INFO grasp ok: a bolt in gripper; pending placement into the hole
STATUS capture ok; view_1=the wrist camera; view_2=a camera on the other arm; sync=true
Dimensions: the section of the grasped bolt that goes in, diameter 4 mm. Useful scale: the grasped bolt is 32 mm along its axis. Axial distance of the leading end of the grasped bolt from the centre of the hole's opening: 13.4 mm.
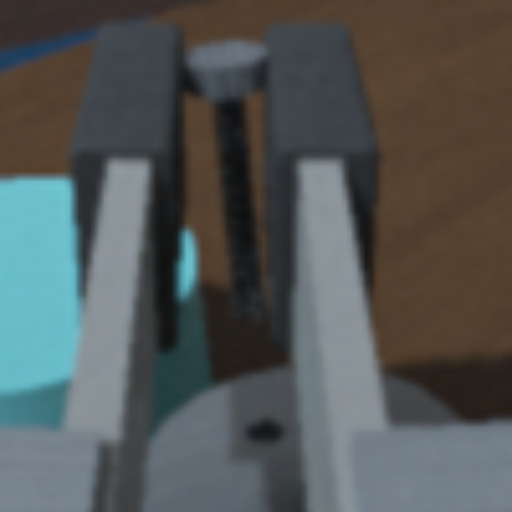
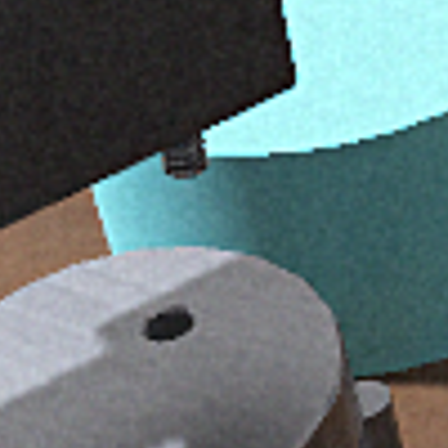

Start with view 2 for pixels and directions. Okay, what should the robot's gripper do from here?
Tilt the bolt's tail end 6° left and 2° to the near side, pivoting on its tip. Move the bolt 5.2 mm left and 2.3 mm to the near side. Then slide it straight in.
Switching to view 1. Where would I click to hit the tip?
(249, 313)
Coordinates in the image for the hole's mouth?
(265, 430)
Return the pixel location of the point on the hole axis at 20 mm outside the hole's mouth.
(251, 294)
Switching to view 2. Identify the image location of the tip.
(186, 168)
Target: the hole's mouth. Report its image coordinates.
(168, 323)
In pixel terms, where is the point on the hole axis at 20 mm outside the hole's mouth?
(111, 135)
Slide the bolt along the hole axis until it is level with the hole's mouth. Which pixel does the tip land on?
(221, 292)
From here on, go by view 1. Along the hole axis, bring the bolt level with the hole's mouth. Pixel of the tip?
(259, 400)
